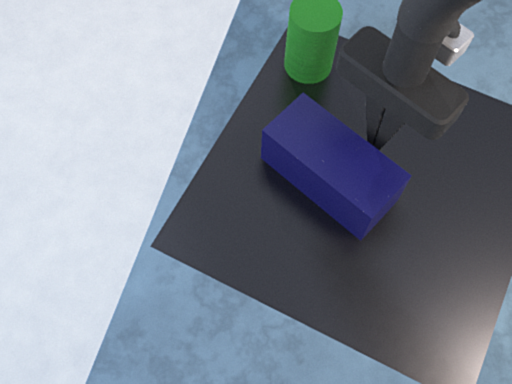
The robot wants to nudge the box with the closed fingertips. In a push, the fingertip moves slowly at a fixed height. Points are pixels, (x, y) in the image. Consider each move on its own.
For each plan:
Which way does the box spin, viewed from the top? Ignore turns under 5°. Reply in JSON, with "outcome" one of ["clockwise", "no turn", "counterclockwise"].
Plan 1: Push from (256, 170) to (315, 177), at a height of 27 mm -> {"outcome": "no turn"}
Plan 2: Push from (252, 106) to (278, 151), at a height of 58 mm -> {"outcome": "counterclockwise"}
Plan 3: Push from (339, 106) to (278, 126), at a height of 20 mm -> {"outcome": "counterclockwise"}
